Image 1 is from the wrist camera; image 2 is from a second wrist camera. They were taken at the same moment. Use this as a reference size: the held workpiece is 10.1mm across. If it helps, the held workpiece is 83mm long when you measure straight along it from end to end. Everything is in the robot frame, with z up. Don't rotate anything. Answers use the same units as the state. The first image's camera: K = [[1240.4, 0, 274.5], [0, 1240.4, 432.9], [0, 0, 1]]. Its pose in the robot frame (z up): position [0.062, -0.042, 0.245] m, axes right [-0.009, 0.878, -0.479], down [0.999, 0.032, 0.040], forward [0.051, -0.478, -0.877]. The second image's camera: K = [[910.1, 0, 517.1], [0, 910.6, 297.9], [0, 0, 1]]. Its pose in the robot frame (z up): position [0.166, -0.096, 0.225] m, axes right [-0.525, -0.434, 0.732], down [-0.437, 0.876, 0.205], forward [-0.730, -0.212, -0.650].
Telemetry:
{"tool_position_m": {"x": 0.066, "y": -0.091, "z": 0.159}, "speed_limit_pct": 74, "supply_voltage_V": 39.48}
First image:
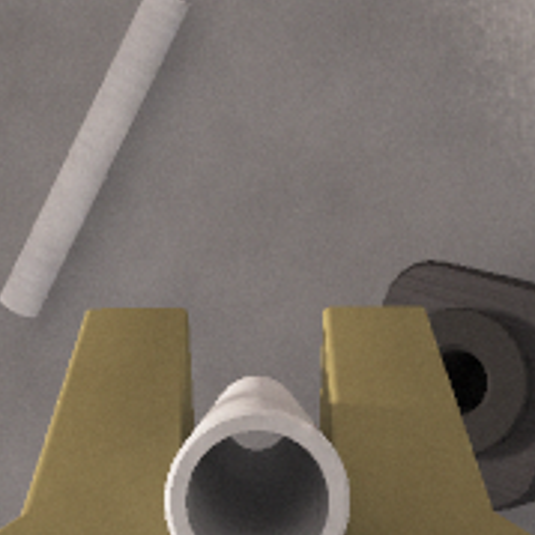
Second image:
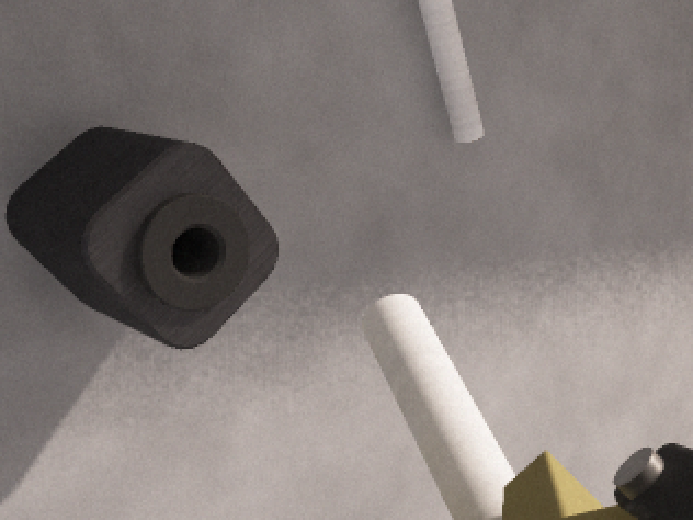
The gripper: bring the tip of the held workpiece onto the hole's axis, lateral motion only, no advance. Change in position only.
{"x": -0.004, "y": -0.001, "z": 0.000}
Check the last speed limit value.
74%
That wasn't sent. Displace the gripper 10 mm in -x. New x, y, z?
{"x": 0.056, "y": -0.091, "z": 0.159}
